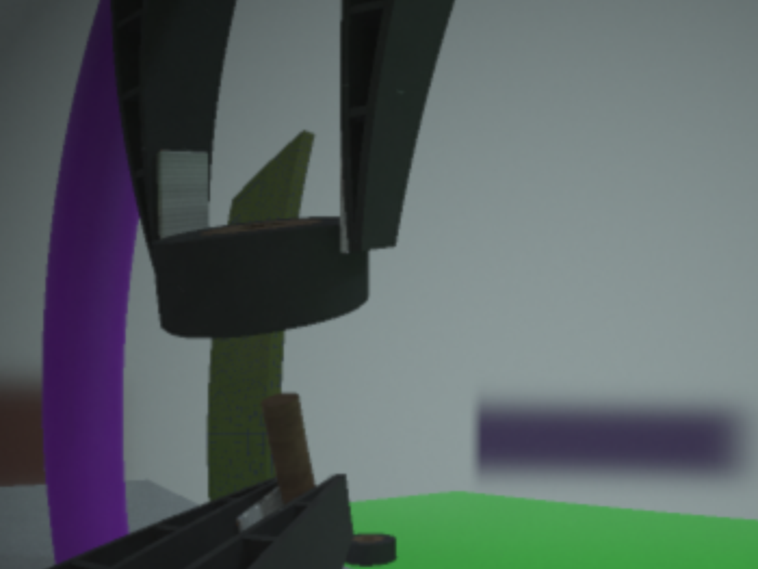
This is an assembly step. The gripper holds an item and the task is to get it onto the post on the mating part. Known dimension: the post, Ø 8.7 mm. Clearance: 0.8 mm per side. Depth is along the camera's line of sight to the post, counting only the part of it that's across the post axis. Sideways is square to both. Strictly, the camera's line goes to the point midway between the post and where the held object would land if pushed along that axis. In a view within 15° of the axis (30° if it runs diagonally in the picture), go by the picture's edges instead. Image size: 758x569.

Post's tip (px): [280, 399]
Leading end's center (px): [264, 307]
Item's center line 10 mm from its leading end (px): [261, 261]
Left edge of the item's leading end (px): [162, 324]
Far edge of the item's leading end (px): [263, 288]
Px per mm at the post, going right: 4.5
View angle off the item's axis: 78°
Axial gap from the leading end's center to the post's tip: 19 mm
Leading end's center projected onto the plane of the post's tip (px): [275, 392]
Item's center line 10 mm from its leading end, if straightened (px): [260, 261]

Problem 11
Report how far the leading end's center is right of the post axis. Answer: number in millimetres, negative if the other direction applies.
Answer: -1

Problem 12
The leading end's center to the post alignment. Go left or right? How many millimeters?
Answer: 1 mm right

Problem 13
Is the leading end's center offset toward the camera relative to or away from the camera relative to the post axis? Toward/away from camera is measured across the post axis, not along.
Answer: Away

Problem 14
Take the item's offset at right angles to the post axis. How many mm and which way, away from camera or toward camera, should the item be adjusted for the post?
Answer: 6 mm toward the camera.

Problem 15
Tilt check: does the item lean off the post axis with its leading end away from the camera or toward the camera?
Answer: Away

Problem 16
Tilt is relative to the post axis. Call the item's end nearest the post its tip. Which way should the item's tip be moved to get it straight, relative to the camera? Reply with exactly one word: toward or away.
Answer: toward

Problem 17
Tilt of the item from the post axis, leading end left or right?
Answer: Left

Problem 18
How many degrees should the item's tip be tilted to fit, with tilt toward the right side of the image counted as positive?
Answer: 2°
